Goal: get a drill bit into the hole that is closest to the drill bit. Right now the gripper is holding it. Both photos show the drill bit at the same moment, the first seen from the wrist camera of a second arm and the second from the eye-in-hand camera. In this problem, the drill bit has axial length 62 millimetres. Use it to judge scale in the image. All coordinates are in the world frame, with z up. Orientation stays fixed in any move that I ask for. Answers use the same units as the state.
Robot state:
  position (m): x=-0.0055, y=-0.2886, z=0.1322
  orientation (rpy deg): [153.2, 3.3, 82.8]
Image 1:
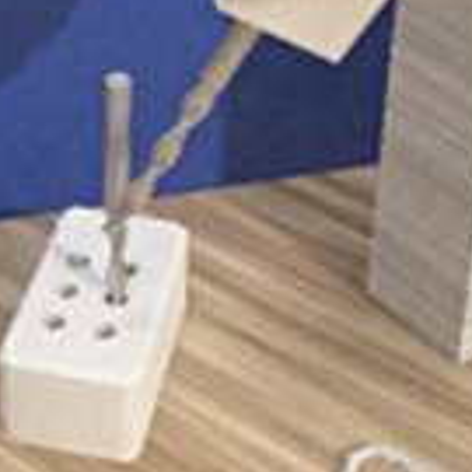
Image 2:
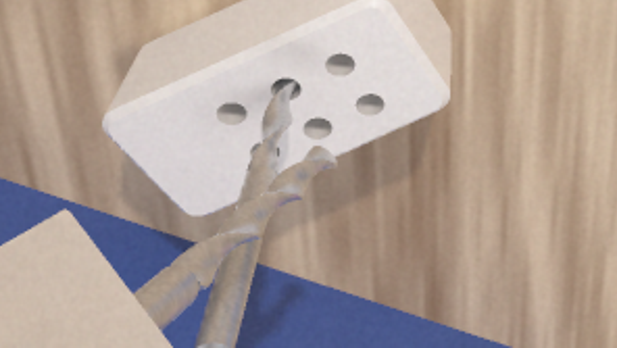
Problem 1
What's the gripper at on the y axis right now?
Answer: -0.2886 m
